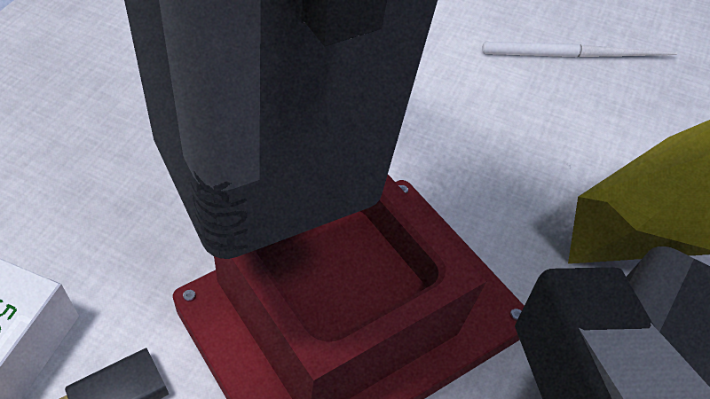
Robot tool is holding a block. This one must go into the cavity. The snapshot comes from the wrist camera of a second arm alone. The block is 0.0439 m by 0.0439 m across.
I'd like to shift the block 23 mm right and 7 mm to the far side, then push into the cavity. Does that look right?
No. Swing the block's top 2.6° to the far side, pivoting on its bottom. Roll it 6.3° counterclockwise, as seen from its top. Then make that move, and slide it straight in.
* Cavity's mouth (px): (343, 251)
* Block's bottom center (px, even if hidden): (264, 162)
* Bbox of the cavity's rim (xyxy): [243, 175, 448, 343]
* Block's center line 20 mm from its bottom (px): (265, 100)
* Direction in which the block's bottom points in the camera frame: [-0.02, 0.51, 0.86]
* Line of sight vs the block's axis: 39.4°
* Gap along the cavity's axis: 46 mm
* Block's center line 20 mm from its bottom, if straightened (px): (263, 97)
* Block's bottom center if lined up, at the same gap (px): (360, 145)
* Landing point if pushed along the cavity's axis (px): (266, 266)
